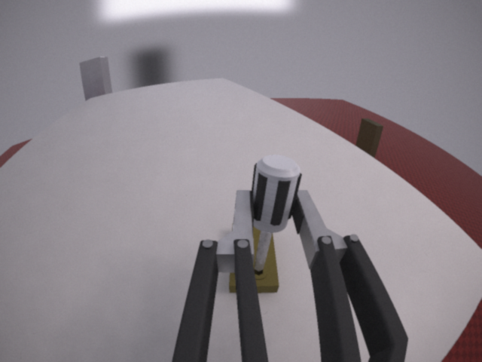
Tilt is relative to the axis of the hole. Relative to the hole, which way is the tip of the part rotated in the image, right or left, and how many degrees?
Left, 3.1 degrees

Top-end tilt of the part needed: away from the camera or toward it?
The top end needs tilting 4.0° toward the camera.

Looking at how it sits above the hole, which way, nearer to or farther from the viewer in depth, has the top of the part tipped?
Away from the viewer
